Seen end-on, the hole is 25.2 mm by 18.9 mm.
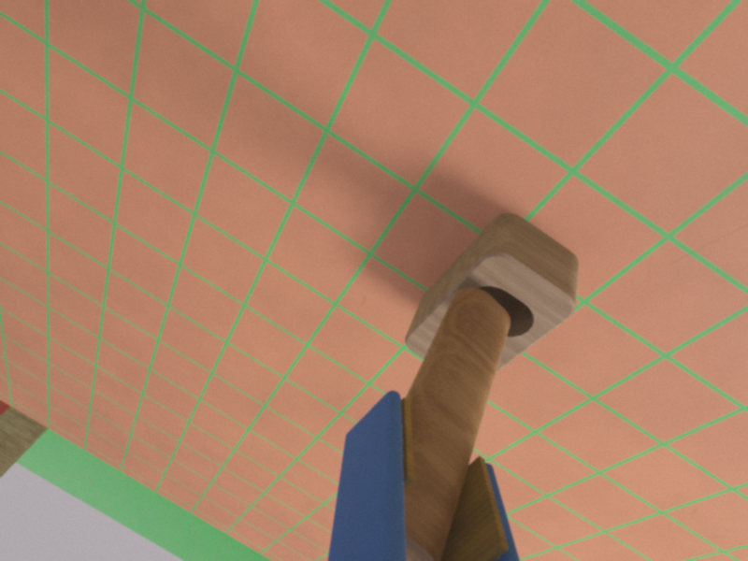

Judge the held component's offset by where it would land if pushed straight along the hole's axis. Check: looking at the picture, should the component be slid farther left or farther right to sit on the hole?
Farther right

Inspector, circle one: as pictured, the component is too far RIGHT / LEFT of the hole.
Left

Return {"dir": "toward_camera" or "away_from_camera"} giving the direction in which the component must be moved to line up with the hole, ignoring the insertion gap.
{"dir": "away_from_camera"}

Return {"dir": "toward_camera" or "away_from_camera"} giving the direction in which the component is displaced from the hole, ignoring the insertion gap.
{"dir": "toward_camera"}

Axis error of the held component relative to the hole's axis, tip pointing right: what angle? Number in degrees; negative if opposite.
+3

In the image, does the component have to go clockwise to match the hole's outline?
No.

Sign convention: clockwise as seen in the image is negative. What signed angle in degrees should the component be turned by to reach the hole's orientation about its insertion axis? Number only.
8

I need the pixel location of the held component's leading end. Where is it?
[480, 313]

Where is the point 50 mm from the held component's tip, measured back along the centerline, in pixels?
[440, 418]

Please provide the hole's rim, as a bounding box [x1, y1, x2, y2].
[464, 286, 533, 336]

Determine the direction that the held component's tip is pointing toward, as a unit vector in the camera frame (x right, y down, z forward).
[0.38, -0.52, 0.77]

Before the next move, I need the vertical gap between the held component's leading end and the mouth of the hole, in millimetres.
4.4 mm

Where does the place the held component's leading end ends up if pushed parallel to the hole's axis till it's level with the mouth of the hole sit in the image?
[482, 304]

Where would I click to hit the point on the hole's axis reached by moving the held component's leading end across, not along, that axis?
[496, 320]

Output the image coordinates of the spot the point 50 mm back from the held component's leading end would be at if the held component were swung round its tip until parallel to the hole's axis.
[447, 431]
